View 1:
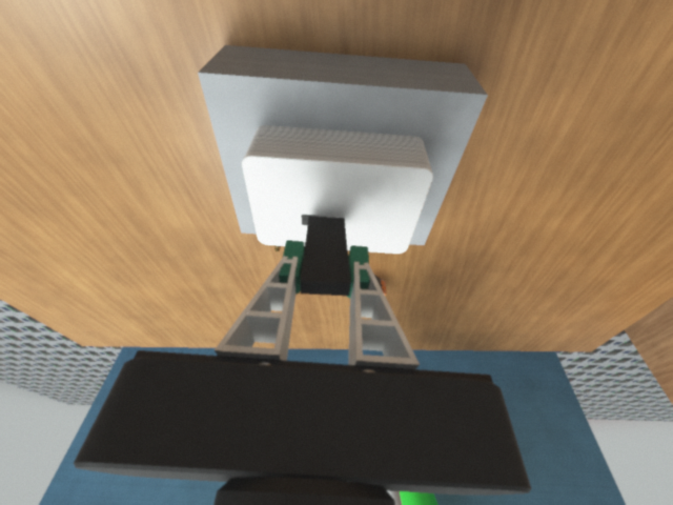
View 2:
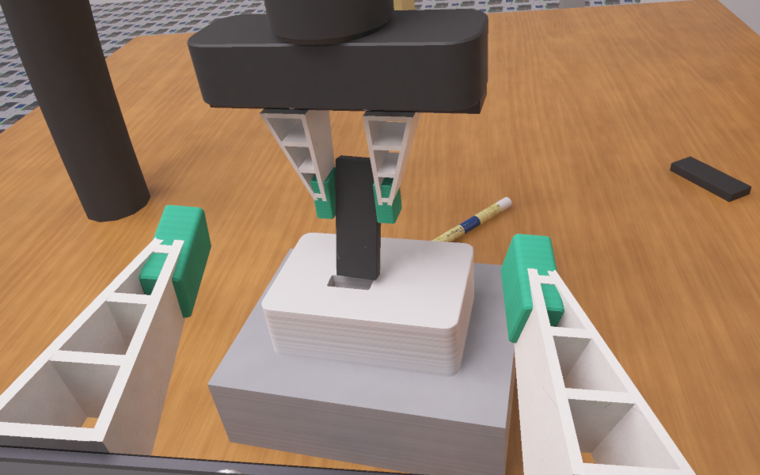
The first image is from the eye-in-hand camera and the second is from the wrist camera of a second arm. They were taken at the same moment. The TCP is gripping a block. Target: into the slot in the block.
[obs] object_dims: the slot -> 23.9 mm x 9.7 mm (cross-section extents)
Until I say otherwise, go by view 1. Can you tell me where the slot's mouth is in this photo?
(320,220)
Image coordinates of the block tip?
(326,222)
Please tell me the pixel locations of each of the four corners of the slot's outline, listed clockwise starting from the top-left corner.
(300,213), (339,216), (338,227), (301,225)
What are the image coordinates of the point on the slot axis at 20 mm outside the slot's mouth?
(317,244)
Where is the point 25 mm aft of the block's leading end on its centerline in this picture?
(326,243)
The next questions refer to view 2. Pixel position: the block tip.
(358,275)
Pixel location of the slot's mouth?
(350,282)
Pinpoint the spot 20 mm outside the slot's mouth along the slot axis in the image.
(345,252)
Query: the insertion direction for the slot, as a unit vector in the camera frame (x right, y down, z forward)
[0.10, 0.81, 0.58]
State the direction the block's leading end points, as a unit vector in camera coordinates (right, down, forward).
[-0.02, 0.93, 0.36]
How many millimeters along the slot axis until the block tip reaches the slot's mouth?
3.2 mm
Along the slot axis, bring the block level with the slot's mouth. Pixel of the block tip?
(358,280)
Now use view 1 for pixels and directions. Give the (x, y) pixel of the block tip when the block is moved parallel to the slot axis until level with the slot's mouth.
(326,218)
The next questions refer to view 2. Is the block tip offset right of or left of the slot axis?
Right
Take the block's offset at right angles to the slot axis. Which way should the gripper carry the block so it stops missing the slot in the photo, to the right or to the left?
It should carry it to the left.
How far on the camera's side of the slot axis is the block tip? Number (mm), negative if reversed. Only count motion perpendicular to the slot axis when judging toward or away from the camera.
-0.6
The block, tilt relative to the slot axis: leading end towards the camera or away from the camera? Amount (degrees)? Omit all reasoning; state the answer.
13.9° towards
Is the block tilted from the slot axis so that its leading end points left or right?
Left
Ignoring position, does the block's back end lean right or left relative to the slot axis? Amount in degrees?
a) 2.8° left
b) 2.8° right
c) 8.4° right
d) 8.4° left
c
